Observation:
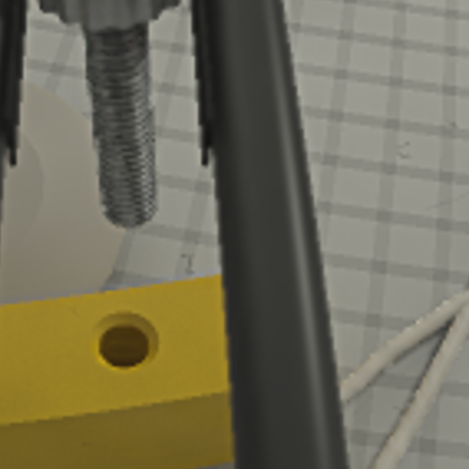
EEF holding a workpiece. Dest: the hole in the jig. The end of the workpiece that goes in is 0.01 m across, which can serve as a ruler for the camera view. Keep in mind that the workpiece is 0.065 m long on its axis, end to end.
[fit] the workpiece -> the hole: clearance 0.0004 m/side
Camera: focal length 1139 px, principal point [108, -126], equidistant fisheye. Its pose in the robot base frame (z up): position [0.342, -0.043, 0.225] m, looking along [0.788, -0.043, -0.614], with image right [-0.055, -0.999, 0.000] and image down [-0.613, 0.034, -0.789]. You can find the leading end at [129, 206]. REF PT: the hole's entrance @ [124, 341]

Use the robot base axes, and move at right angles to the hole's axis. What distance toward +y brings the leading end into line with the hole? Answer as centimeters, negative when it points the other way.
0.0
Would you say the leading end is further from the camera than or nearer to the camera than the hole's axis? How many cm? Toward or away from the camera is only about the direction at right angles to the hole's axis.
Nearer, 0.1 cm
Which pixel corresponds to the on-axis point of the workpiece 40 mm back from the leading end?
[116, 51]
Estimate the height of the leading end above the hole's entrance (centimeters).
5.1 cm
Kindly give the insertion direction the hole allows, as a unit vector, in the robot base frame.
[0.00, 0.00, -1.00]
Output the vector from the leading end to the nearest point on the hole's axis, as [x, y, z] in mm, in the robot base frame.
[0.6, 0.4, 0.0]
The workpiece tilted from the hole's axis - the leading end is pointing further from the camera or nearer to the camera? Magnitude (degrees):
Further, 0.3°
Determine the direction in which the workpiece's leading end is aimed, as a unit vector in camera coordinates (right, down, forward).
[0.06, 0.79, 0.62]
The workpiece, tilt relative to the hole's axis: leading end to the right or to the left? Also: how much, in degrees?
Right, 3.5°
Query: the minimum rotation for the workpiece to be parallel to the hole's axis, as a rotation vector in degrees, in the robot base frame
[4, 0, 0]
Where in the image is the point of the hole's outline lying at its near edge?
[123, 363]
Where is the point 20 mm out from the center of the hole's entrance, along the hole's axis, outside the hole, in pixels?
[125, 293]
